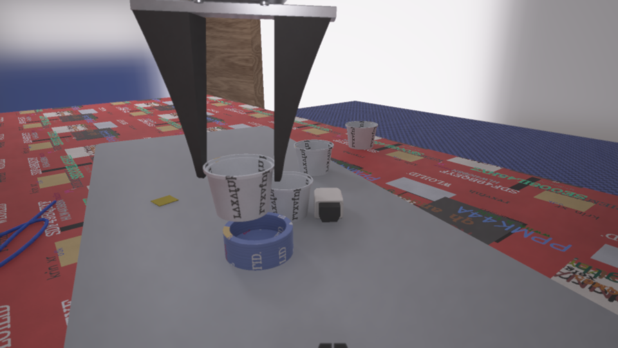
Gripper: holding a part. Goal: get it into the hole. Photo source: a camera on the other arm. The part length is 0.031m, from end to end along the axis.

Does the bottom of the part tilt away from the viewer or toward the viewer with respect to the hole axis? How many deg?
0°
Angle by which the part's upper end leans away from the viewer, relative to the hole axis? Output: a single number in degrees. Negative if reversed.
0
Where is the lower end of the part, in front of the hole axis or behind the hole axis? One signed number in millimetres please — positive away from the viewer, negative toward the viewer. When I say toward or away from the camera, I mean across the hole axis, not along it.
-8.8
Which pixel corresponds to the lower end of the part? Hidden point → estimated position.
(243, 209)
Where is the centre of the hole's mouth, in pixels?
(258, 226)
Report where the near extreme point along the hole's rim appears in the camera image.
(259, 240)
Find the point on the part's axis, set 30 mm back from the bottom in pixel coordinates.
(239, 165)
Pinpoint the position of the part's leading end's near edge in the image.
(243, 221)
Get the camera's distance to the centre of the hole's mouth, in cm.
26.5 cm
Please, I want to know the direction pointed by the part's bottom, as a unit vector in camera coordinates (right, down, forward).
[0.01, 0.94, 0.35]
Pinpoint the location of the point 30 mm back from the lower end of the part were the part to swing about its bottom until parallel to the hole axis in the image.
(239, 165)
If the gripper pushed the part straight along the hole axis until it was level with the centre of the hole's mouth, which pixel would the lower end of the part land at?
(244, 233)
